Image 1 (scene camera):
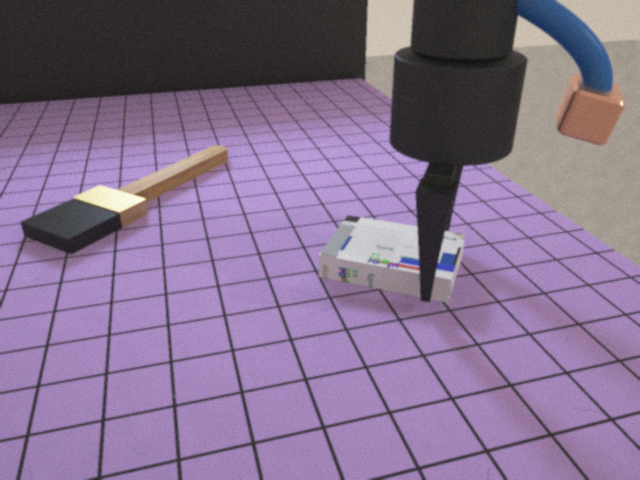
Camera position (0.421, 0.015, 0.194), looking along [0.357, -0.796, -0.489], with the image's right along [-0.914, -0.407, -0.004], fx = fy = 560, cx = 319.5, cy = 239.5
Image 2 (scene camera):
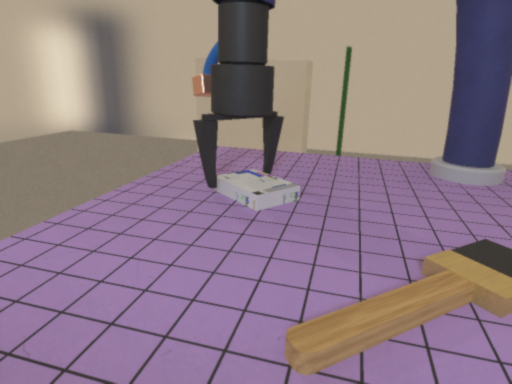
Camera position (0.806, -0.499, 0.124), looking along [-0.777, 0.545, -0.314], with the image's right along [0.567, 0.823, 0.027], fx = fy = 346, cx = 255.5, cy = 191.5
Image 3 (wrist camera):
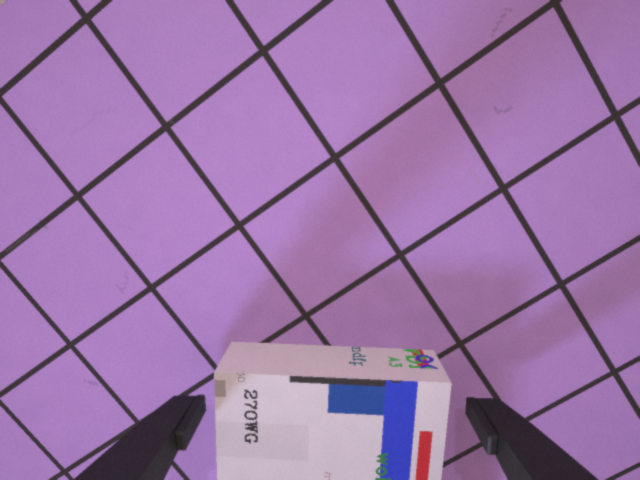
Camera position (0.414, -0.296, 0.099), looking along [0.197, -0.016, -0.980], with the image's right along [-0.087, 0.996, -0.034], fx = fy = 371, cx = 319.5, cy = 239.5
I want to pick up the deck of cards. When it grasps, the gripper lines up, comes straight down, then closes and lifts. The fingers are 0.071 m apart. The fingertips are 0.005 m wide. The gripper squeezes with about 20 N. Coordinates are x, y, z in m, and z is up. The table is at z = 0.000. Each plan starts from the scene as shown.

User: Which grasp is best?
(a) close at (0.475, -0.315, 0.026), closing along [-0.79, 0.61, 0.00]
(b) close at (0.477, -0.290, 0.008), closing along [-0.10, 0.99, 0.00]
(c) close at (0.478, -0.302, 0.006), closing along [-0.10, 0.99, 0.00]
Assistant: (b)

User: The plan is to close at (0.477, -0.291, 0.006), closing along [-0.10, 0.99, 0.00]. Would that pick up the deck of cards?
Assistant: Yes.

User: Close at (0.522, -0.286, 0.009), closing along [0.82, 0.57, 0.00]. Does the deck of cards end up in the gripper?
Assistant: No

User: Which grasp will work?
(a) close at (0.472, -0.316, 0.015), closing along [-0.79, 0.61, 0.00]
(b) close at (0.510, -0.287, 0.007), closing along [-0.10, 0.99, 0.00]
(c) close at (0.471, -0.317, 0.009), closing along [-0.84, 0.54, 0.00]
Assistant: (b)
